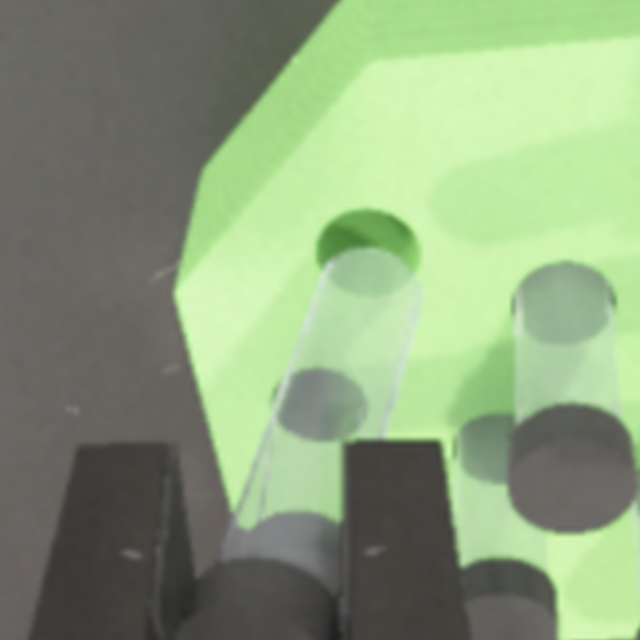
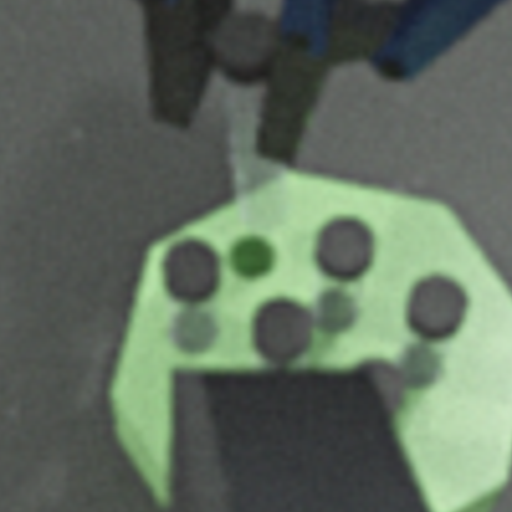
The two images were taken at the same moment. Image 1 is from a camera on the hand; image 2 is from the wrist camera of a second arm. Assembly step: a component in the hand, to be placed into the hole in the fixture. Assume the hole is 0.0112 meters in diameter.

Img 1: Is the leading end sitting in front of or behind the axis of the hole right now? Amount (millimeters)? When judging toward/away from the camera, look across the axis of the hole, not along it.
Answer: 4.2 mm in front

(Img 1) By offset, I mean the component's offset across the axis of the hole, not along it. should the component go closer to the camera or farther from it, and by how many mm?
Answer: farther from the camera, 4.2 mm

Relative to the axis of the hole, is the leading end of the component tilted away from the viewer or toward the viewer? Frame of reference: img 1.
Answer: away

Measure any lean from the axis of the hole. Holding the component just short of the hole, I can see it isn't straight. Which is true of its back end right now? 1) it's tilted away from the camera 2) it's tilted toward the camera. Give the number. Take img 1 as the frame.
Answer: 2

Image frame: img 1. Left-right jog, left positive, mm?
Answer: 0.7 mm

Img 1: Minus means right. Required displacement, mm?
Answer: 0.7 mm
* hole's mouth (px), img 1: (368, 253)
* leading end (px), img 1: (372, 289)
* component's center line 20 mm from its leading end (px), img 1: (333, 408)
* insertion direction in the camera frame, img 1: [0.04, -0.72, 0.69]
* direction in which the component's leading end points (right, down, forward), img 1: [0.16, -0.67, 0.72]
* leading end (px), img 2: (265, 214)
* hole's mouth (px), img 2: (252, 257)
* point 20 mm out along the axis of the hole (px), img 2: (254, 209)
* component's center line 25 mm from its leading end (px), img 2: (257, 137)
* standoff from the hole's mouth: 12.0 mm
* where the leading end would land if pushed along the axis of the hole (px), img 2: (263, 242)
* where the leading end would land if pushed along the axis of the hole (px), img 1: (378, 220)
